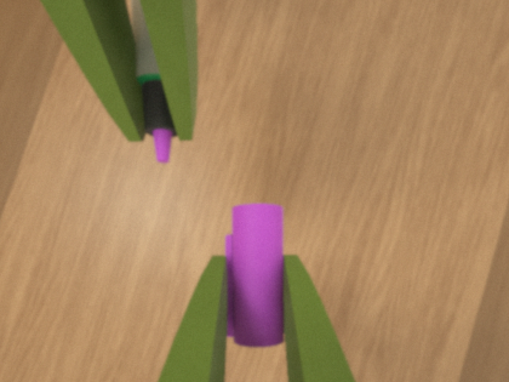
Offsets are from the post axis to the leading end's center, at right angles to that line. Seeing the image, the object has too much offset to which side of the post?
The right

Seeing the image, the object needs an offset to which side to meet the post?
The left

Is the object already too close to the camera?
Yes
